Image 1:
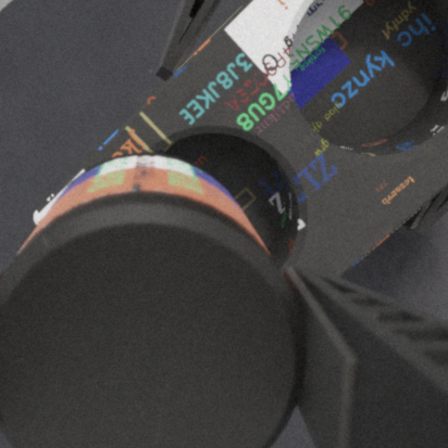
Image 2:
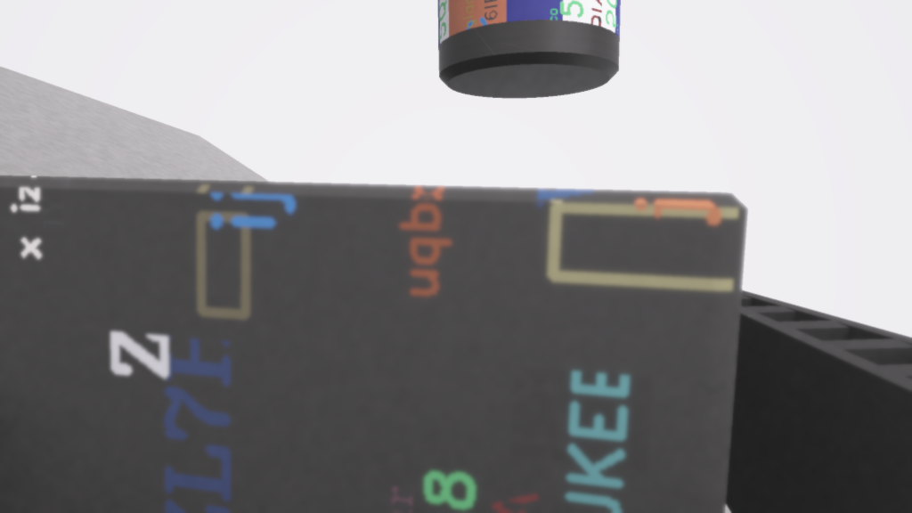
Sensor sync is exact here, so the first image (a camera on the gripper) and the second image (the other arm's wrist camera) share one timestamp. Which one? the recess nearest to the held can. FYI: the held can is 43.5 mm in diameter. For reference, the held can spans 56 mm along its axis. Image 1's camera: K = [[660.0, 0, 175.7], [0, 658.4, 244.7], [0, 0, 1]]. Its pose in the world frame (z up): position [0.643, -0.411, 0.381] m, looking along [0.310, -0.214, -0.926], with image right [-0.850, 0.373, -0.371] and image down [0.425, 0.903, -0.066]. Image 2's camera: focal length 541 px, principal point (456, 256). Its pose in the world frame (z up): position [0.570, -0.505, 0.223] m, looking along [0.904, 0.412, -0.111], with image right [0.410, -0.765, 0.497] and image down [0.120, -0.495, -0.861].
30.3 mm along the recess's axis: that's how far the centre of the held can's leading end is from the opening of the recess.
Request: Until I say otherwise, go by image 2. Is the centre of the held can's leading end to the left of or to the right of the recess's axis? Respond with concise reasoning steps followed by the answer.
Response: Leading end at (527, 83), recess at (474, 204)
Gap along the axis ≈ 30.3 mm
Pushed straight in, it lands at (521, 206)
Its miss has a component of 47.8 px to the right
Scale that way ≈ 4.12 px/mm
Offset = 47.8 / 4.12 = 11.6 mm
Answer: right
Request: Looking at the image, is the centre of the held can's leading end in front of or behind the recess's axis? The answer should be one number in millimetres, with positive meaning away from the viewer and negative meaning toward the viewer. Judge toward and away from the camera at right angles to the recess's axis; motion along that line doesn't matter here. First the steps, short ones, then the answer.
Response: Image 2: leading end at (527, 83), recess at (474, 204)
Image 1: leading end at (146, 253), recess at (211, 222)
Let g be the gap along the axis, d the offset away from image 2's camera, and s the offset to the right in image 2
s ≈ 11.6 mm
In image 2 it looks 30.1 mm out along the axis: 1.0 g - 0.02 d = 30.1
In image 1 it looks -14.6 mm across the axis (right is positive): -0.76 d - 0.64 s = -14.6
Solving: g = 30.3 mm, d = 9.4 mm
Answer: 9.4
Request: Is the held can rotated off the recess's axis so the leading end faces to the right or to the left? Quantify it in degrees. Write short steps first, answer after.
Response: Leading end at (527, 83)
10 mm back along its center line: (527, 41)
If it were straight, that would be at (528, 42)
The difference has a component of 1.7 px to the left
At about 4.11 px/mm, that's 1.7 / 4.11 = 0.4 mm
Its back end leans asin(0.4 / 10) = 2° that way, so its leading end points to the right
Answer: 2 deg right
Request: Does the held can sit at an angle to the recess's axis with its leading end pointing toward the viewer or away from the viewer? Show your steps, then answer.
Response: Leading end at (527, 83)
10 mm back along its center line: (527, 41)
If it were straight, that would be at (528, 42)
The difference has a component of 0.4 px toward the viewer
At about 1.31 px/mm, that's 0.4 / 1.31 = 0.3 mm
Its back end leans asin(0.3 / 10) = 2° that way, so its leading end points away from the viewer
Answer: away
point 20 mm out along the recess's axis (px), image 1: (215, 242)
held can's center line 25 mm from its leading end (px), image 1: (145, 292)
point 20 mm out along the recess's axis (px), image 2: (477, 118)
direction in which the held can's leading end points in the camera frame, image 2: [0.01, 0.99, 0.11]
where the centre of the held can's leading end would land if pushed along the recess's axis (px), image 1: (153, 221)
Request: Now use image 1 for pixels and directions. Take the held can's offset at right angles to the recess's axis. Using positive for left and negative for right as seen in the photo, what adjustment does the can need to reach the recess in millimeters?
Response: -14.9 mm
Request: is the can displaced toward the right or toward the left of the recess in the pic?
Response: toward the left
